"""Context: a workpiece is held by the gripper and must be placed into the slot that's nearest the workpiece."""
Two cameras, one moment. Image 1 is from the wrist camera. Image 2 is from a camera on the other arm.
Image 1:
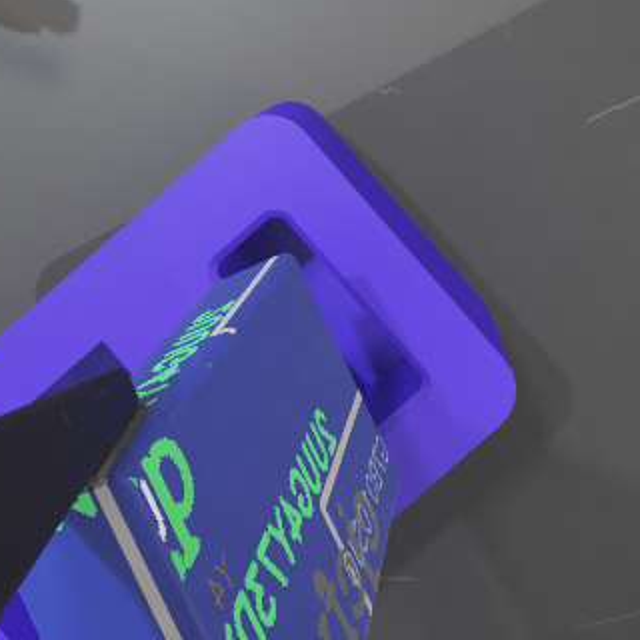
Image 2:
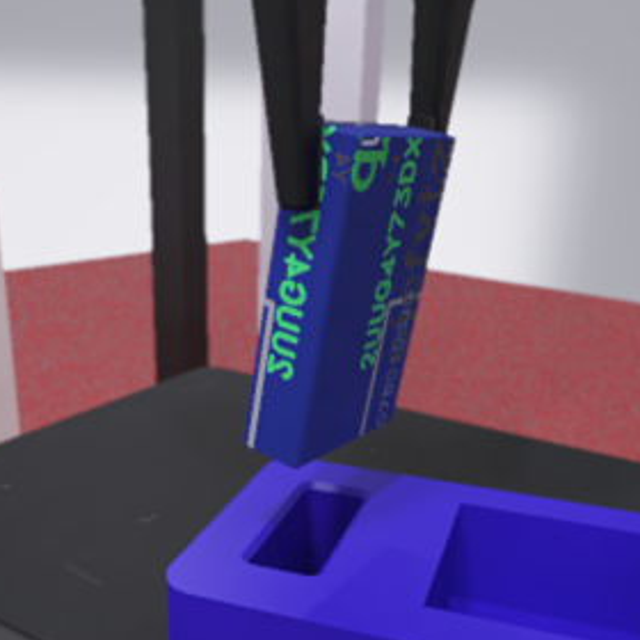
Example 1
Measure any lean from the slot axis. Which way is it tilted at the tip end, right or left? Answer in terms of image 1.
right
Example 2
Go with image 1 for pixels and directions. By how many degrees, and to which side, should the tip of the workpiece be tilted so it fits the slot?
6° to the left
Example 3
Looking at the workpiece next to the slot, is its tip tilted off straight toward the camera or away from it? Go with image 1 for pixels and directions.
Its tip is tilted off toward the camera.
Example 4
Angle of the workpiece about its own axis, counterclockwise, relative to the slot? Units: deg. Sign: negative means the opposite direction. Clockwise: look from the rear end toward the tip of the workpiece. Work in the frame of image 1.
-16
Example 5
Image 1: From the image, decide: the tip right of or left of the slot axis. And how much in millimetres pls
0 mm
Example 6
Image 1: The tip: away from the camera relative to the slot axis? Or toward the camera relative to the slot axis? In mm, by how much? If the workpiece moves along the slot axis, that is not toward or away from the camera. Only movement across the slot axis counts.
away, 2 mm
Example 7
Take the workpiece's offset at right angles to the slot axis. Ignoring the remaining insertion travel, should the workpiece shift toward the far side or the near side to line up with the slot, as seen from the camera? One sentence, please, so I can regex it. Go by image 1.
It should shift toward the near side.
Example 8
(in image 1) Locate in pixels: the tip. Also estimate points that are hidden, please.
(305, 383)
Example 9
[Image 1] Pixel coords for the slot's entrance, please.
(319, 328)
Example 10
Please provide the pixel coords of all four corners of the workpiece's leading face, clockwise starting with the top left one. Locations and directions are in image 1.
(211, 286), (290, 251), (400, 481), (320, 512)
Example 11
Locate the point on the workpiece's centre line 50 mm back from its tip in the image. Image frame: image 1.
(238, 524)
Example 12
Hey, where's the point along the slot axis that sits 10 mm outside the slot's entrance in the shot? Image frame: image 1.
(316, 341)
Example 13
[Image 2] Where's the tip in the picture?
(322, 430)
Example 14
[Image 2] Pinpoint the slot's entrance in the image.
(310, 523)
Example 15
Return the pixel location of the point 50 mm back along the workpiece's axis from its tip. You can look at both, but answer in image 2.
(353, 267)
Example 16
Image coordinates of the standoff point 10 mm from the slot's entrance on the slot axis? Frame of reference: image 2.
(312, 494)
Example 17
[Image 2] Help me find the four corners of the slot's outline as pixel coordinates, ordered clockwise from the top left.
(307, 482), (366, 492), (315, 574), (244, 559)
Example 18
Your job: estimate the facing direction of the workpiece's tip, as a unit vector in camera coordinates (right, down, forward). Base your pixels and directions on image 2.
[-0.16, 0.90, 0.41]
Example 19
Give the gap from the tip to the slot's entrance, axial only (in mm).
31 mm
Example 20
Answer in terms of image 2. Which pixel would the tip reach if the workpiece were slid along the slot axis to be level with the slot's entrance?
(318, 522)
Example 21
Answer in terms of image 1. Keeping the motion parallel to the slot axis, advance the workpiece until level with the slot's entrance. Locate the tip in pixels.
(316, 337)
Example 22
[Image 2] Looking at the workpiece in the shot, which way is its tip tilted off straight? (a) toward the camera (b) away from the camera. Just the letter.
b
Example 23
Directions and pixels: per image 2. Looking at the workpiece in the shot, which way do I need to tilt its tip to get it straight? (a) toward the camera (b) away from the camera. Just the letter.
a
